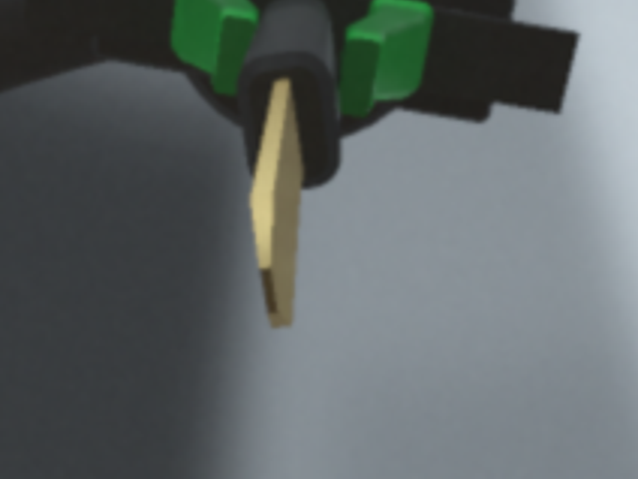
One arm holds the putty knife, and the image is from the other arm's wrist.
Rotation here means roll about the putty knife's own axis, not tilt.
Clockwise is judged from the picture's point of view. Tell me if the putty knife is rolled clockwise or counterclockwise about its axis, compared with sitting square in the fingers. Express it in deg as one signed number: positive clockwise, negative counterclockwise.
-18
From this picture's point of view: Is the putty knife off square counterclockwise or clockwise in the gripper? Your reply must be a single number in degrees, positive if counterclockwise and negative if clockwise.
18
